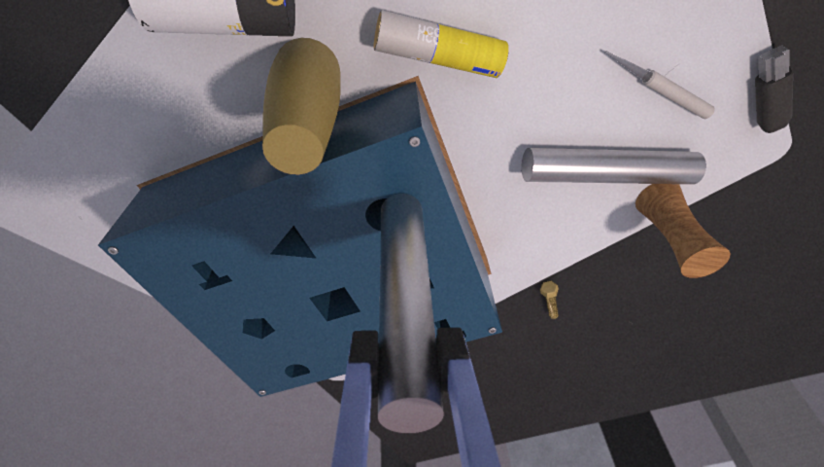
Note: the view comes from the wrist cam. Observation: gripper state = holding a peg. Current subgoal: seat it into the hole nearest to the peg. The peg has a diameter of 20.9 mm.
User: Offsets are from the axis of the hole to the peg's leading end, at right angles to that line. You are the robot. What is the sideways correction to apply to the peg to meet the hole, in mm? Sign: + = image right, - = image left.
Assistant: -8.0 mm
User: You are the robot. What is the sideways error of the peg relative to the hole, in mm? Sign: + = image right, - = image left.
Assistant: +8.0 mm
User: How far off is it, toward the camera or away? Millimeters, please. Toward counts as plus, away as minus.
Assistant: +3.5 mm
